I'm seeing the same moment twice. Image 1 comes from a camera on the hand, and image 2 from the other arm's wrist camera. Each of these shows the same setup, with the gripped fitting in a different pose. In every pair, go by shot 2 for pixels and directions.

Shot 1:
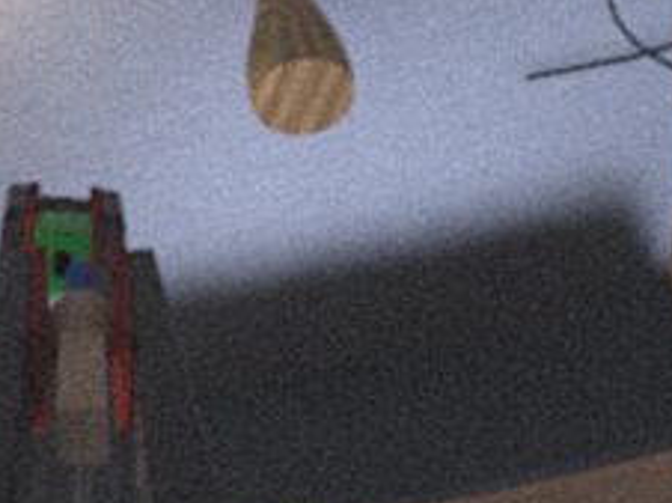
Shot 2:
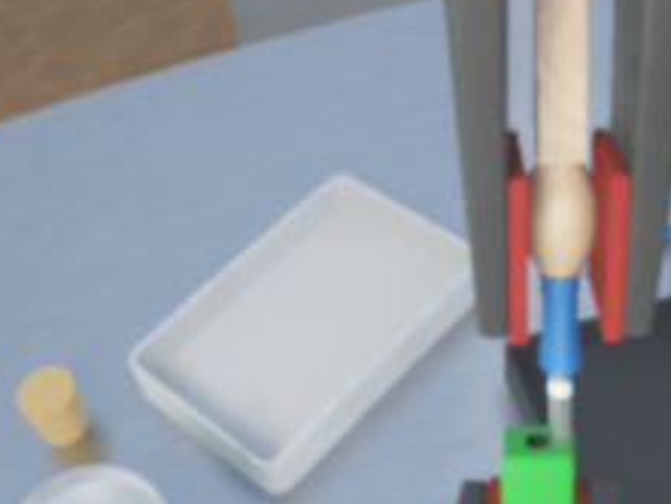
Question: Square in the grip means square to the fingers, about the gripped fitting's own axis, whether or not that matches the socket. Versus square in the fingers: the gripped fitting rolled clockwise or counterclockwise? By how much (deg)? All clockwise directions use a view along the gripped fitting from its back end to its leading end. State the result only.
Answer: 0.0 deg

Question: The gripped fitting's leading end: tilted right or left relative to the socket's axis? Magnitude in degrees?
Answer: 0.6 deg right

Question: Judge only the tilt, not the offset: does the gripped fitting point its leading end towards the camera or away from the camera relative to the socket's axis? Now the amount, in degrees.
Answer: 0.6 deg away
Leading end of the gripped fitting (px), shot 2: (560,440)
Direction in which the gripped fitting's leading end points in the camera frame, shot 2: [0.01, 0.93, 0.37]

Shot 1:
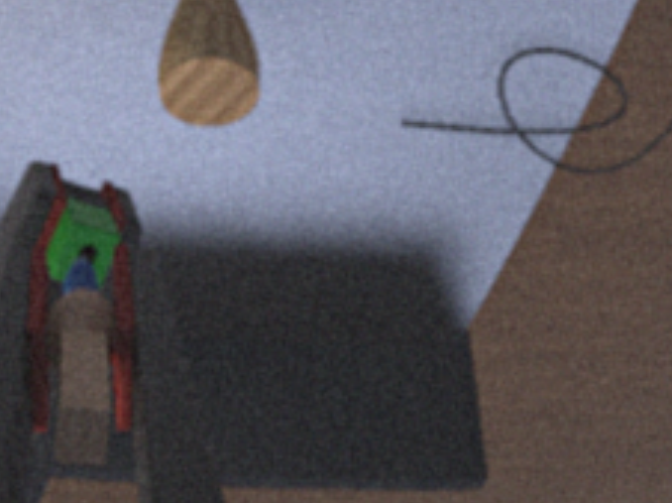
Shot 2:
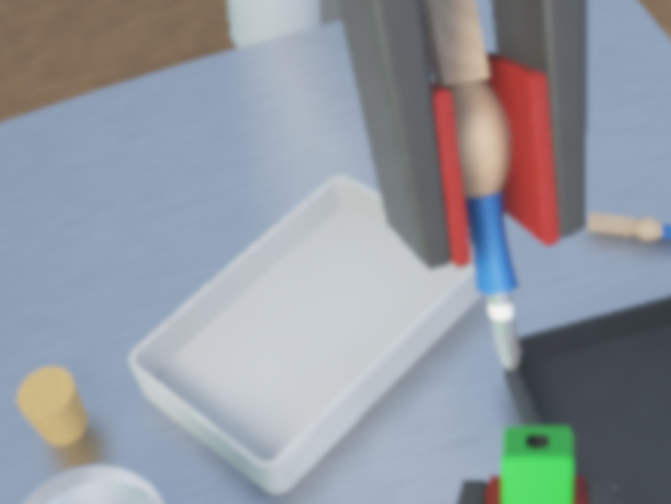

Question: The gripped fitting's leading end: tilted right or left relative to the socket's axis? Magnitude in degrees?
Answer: 9.4 deg right

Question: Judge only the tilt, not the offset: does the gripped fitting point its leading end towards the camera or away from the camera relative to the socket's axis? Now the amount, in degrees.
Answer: 2.6 deg towards
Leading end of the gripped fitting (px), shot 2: (511,366)
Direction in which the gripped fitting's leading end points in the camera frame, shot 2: [0.16, 0.93, 0.32]

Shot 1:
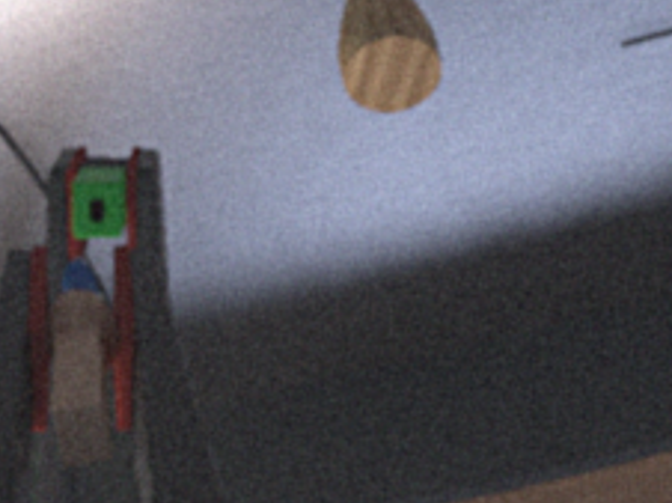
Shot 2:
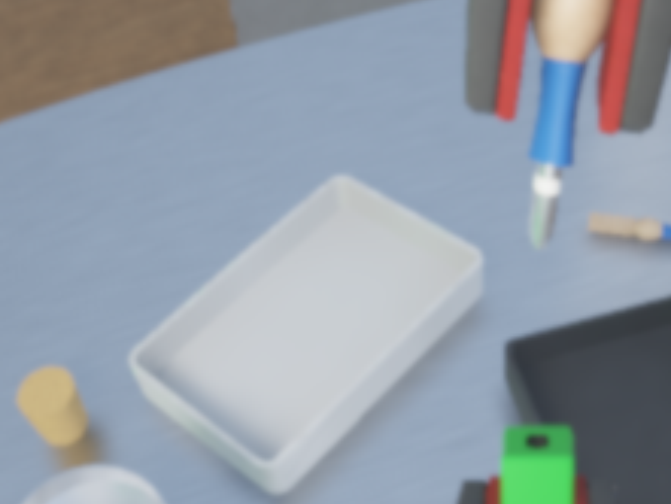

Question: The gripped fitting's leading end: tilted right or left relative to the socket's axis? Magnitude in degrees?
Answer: 7.4 deg left

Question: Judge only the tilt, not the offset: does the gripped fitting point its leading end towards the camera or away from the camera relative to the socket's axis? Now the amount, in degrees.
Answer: 1.2 deg away
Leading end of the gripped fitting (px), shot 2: (538,246)
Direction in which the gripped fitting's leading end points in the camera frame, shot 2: [-0.13, 0.92, 0.38]
